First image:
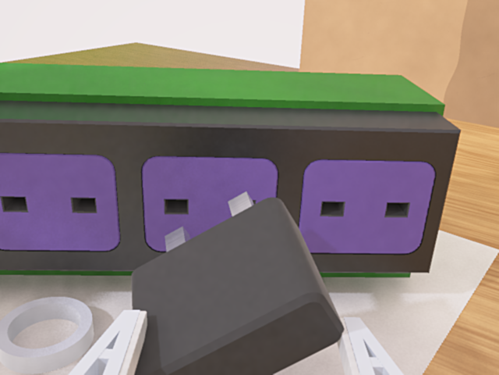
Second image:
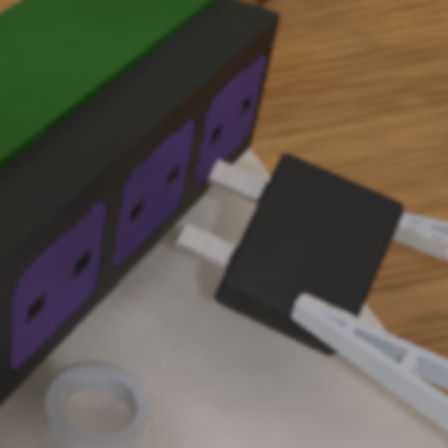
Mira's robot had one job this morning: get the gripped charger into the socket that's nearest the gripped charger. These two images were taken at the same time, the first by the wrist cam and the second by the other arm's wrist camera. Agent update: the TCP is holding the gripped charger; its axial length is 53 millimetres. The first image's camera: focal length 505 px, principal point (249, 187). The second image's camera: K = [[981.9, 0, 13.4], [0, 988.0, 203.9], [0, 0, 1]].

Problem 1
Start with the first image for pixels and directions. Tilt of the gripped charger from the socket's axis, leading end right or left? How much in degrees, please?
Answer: 10° left
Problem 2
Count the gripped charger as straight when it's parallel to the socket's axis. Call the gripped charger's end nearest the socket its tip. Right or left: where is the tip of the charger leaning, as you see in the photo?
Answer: left
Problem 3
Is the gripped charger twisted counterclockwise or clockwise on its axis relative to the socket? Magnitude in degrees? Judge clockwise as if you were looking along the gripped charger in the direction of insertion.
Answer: 31° counterclockwise
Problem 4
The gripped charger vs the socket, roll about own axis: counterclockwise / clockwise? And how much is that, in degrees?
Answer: 31° counterclockwise
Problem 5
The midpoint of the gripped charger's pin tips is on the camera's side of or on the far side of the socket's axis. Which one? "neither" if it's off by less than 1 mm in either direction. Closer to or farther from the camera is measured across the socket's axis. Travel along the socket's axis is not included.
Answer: Camera's side
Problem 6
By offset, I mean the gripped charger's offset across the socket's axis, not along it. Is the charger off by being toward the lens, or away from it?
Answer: Toward the lens, 3.2 mm.
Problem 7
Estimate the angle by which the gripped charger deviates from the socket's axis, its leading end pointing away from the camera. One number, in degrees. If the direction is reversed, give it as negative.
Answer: -9
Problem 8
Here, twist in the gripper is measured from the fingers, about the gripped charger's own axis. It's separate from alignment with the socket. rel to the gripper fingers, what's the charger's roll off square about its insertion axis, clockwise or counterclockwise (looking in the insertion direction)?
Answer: counterclockwise
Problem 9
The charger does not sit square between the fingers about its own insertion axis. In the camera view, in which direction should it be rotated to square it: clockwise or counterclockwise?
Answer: Clockwise
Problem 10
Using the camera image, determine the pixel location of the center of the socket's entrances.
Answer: (210, 207)
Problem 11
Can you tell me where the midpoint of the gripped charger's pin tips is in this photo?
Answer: (208, 217)
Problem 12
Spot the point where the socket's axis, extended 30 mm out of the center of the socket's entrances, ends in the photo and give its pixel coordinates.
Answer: (207, 256)
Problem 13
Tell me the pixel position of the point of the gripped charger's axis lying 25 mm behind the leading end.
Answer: (221, 274)
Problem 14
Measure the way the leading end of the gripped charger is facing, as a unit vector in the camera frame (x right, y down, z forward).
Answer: [-0.21, -0.56, 0.81]
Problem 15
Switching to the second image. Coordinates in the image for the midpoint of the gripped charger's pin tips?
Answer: (195, 201)
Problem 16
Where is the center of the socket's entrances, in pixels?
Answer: (155, 192)
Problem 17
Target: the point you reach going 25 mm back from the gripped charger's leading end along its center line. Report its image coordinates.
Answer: (275, 238)
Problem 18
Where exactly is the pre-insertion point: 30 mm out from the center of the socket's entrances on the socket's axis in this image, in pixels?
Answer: (246, 232)
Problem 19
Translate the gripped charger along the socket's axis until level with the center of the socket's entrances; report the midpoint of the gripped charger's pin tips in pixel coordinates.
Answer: (156, 184)
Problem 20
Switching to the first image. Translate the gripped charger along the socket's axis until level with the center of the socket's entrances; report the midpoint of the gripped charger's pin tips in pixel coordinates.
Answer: (209, 198)
